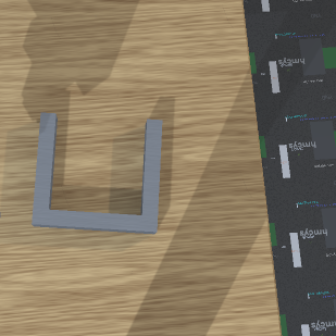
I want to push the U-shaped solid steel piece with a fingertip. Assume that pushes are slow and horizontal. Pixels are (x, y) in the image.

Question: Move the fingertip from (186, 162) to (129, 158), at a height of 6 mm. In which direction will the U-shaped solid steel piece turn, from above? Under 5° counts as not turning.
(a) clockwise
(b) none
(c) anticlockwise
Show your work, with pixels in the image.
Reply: In the image, it goes mostly left.
The center of mass is at (97, 187).
The push's line passes above the center of mass.
Pushing left, above the center of mass, turns it counterclockwise.
Answer: c
